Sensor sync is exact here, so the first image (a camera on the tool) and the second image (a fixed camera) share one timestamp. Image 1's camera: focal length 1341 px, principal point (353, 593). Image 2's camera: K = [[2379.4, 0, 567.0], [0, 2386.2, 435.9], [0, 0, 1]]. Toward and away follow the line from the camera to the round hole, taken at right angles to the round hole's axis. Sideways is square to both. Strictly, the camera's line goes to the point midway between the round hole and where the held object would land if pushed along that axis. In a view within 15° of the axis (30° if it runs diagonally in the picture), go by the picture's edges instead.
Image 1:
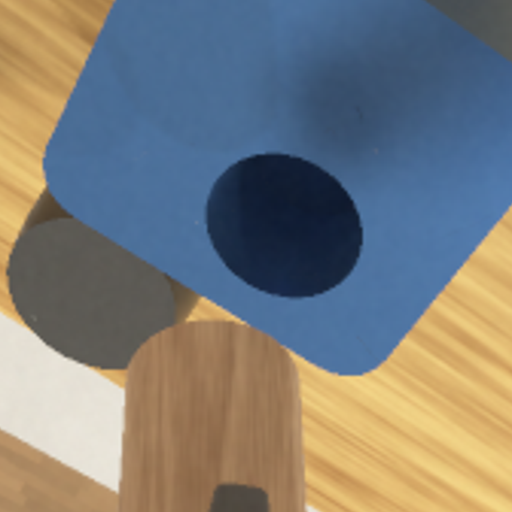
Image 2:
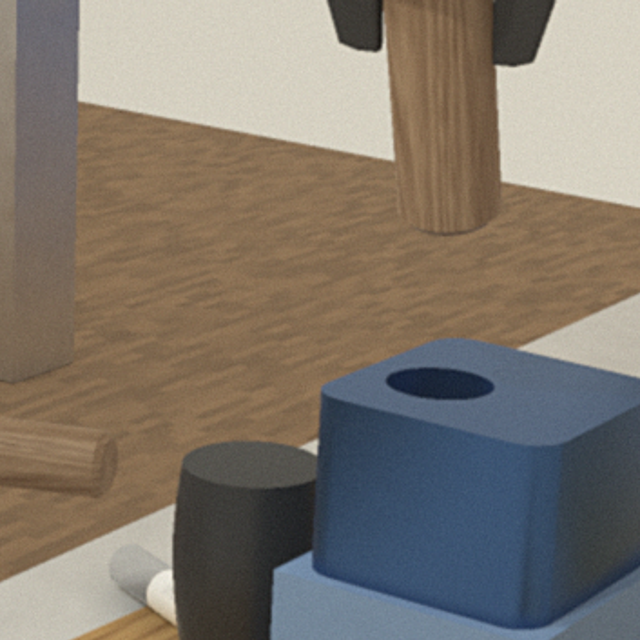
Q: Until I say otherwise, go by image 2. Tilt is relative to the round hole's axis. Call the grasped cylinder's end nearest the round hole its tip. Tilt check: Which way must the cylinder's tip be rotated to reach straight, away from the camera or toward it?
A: The tip must be rotated 15° toward the camera.

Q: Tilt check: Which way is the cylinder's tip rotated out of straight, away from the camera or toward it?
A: The tip is rotated 15° away from the camera.

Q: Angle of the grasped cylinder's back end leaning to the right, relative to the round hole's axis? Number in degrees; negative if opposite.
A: -6

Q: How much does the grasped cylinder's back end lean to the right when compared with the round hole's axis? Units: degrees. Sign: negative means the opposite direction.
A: -6
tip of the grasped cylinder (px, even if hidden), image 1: (213, 374)
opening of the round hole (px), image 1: (283, 228)
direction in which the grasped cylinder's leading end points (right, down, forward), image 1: [-0.06, -0.79, 0.61]
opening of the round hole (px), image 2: (440, 383)
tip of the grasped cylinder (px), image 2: (450, 216)
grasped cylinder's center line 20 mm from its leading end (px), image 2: (445, 123)
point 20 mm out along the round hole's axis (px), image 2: (446, 286)
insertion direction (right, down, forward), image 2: [-0.08, 0.95, 0.31]
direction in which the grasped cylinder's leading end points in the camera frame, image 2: [0.02, 0.84, 0.55]
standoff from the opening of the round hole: 34.1 mm
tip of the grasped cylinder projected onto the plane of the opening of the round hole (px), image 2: (439, 382)
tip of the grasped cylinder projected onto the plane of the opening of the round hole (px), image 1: (280, 229)
